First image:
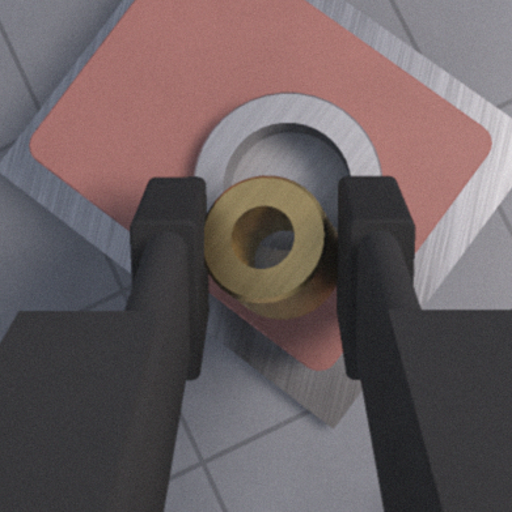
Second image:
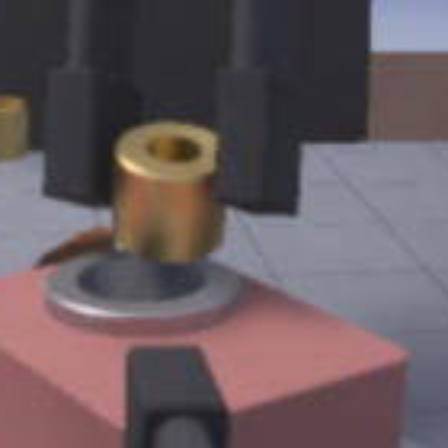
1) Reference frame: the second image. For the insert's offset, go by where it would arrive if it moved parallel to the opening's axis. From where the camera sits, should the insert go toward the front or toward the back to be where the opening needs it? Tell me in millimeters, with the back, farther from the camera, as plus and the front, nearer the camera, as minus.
-12.1 mm
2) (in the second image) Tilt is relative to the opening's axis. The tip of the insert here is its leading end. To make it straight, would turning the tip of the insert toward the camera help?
Yes
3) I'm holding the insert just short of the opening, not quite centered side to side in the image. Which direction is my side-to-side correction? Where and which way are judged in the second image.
Leftward.
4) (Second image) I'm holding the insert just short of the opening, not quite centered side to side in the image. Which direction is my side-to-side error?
Rightward.
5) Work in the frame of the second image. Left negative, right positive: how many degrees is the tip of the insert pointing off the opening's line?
-4°
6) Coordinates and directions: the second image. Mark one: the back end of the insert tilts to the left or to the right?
right
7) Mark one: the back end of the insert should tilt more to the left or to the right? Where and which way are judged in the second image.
left
